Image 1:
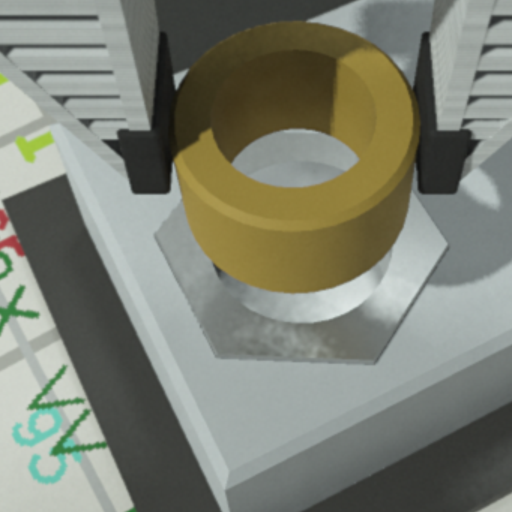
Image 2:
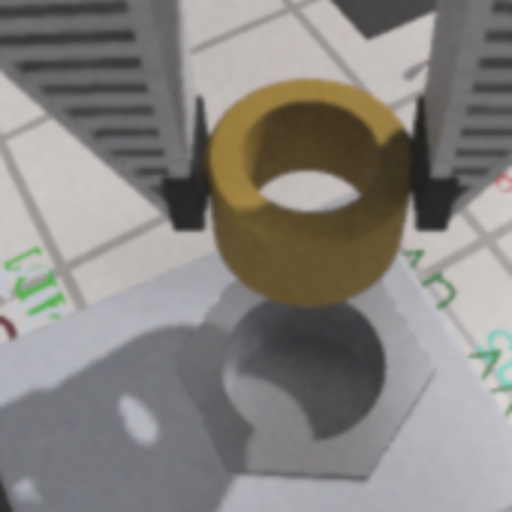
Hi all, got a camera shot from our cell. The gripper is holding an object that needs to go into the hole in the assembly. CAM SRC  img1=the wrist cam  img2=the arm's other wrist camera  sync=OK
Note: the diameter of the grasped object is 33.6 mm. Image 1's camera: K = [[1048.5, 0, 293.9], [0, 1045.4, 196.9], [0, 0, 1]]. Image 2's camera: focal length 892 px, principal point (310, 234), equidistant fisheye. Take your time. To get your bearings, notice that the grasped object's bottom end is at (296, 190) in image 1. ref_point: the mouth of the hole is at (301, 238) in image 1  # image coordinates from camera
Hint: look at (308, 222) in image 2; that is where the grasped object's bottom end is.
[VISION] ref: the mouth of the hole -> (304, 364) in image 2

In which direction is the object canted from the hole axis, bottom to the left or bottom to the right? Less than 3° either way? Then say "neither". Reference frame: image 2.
neither
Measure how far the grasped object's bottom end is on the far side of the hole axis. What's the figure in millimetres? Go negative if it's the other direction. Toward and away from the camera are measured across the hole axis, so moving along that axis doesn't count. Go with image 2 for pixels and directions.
11.5
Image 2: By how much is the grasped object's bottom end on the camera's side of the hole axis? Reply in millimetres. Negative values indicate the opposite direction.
-11.5
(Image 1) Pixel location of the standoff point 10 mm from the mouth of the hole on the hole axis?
(301, 211)
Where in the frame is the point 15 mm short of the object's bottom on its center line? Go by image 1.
(294, 136)
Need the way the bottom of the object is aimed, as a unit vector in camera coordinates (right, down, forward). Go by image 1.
[0.02, 0.49, 0.87]
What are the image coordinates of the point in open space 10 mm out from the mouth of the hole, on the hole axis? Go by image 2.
(304, 344)
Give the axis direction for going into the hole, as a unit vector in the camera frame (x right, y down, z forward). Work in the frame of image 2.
[-0.01, 0.52, 0.85]
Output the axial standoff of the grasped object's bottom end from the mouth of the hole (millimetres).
36.6 mm
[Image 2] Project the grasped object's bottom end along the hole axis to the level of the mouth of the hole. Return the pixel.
(307, 313)
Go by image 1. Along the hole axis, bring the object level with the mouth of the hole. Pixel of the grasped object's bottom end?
(297, 295)
